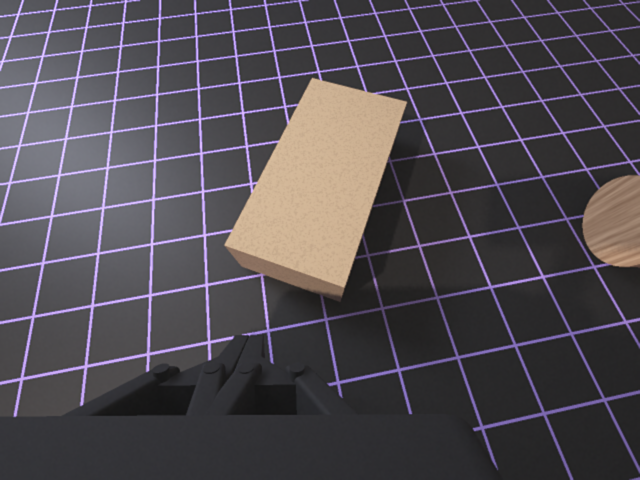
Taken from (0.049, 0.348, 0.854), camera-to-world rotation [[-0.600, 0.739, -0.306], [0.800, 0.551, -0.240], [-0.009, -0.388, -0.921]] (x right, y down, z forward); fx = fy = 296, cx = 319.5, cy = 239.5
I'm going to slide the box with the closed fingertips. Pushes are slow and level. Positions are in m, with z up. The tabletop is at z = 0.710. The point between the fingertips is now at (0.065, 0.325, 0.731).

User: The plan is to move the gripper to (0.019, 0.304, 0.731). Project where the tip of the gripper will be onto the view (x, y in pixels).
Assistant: (285, 243)

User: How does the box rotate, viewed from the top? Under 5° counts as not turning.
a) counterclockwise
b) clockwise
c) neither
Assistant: c

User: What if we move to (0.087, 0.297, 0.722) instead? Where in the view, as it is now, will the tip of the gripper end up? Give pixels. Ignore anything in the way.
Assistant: (171, 363)

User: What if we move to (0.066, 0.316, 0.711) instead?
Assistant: (243, 350)
